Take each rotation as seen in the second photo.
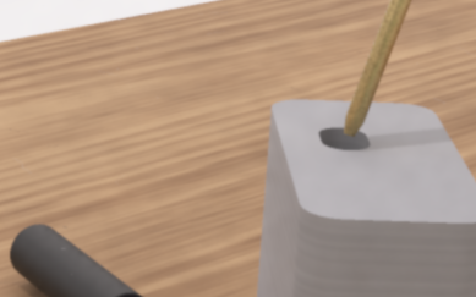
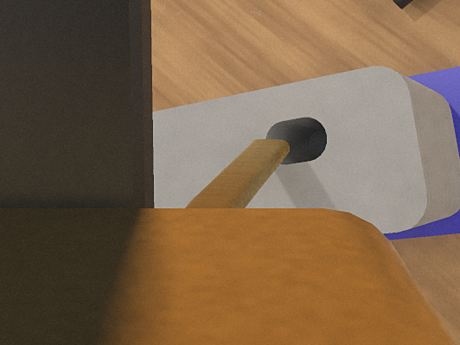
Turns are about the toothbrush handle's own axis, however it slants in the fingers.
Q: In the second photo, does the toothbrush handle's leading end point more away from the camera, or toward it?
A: away

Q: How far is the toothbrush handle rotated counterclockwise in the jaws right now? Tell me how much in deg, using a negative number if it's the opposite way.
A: +3
